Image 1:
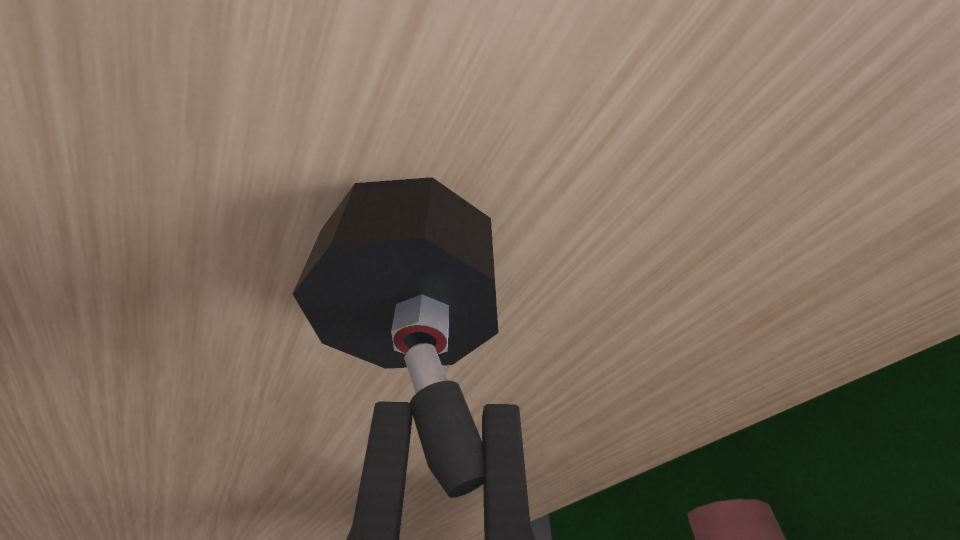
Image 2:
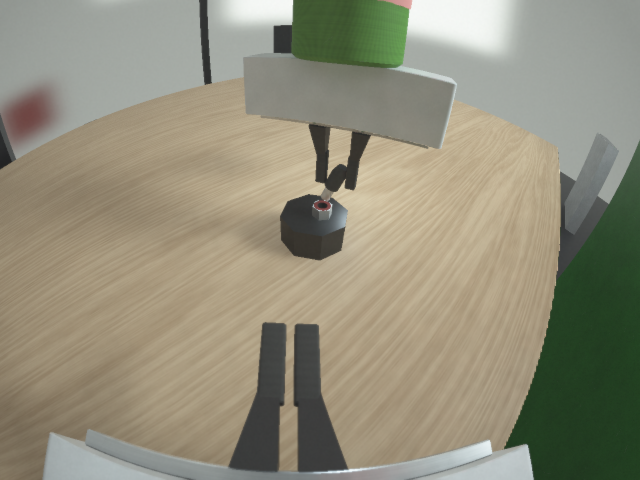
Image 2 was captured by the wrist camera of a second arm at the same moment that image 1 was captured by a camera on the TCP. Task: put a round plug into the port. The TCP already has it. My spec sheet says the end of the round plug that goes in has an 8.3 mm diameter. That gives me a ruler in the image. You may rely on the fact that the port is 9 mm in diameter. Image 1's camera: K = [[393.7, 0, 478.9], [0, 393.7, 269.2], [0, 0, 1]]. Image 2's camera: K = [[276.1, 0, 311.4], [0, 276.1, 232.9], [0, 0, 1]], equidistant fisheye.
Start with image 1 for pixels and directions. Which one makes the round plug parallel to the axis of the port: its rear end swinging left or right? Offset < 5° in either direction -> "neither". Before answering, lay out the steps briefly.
Leading end at (418, 350)
30 mm back along its center line: (458, 461)
If it were straight, that would be at (405, 471)
The difference has a component of 52.0 px right
At about 4.76 px/mm, that's 52.0 / 4.76 = 10.9 mm
Its rear end leans asin(10.9 / 30) = 21° that way, so its leading end points left
Final answer: left
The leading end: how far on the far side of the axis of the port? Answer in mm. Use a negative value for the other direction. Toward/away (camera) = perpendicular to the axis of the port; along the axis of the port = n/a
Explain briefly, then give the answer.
Image 1: leading end at (418, 350), port at (420, 341)
Image 2: leading end at (324, 198), port at (322, 205)
Let g be the gap along the axis, d the offset away from image 1's camera, and s the offset to the right in image 1
s ≈ -0.1 mm
In image 1 it looks 2.2 mm out along the axis: 0.81 g + 0.58 d = 2.2
In image 2 it looks 6.3 mm out along the axis: 0.81 g - 0.54 d - 0.21 s = 6.3
Solving: g = 5.3 mm, d = -3.6 mm
Final answer: -3.6
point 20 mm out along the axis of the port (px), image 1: (412, 409)
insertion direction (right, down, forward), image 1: [-0.02, -0.69, 0.72]
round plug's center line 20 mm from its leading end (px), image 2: (334, 181)
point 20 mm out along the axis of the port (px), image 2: (324, 185)
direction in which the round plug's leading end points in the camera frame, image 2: [-0.38, 0.60, 0.70]
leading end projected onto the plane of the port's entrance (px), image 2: (324, 203)
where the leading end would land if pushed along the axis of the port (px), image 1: (420, 333)
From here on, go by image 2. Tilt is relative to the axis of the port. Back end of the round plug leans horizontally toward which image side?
Right
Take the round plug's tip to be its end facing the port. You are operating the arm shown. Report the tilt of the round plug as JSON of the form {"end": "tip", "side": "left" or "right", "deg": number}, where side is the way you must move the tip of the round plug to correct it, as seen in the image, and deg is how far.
{"end": "tip", "side": "right", "deg": 21}
